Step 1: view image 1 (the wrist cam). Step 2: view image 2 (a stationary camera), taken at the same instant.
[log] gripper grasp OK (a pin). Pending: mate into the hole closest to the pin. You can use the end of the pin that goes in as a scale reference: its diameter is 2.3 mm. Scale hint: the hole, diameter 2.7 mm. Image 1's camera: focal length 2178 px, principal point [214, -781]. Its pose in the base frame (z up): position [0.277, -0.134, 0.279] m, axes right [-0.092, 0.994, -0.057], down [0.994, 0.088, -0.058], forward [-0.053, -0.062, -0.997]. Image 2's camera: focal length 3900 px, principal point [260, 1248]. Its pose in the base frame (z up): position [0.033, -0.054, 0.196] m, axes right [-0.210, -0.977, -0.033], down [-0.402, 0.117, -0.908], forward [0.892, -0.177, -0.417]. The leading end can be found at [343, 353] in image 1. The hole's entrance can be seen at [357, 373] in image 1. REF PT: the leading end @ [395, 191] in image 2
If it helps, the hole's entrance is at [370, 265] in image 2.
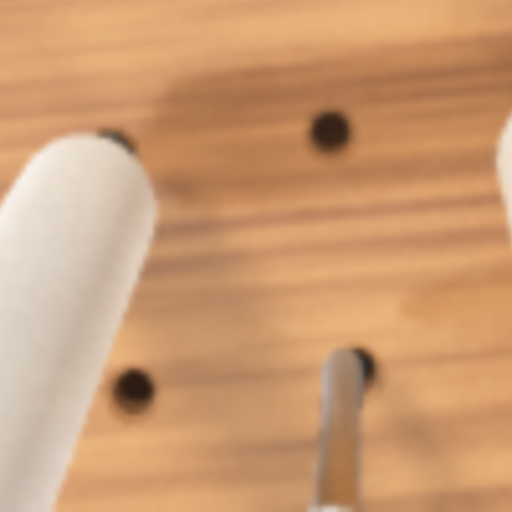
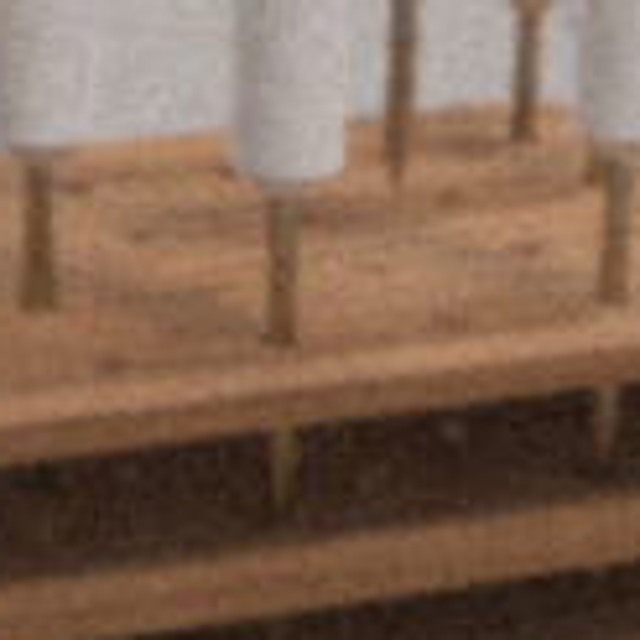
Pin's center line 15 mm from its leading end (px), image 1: [340, 431]
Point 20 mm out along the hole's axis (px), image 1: [354, 497]
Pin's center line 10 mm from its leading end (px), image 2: [402, 64]
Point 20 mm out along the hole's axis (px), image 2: [379, 12]
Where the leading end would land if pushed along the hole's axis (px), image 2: [392, 277]
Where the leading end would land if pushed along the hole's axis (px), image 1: [345, 318]
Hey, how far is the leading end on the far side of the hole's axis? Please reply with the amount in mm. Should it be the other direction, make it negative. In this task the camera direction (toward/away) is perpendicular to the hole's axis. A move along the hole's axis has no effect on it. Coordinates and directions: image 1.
-3.2
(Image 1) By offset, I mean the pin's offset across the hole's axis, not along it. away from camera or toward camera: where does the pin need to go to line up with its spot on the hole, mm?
away from camera, 3.2 mm
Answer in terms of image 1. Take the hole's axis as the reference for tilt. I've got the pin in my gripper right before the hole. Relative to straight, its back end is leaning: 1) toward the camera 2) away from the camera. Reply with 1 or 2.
1
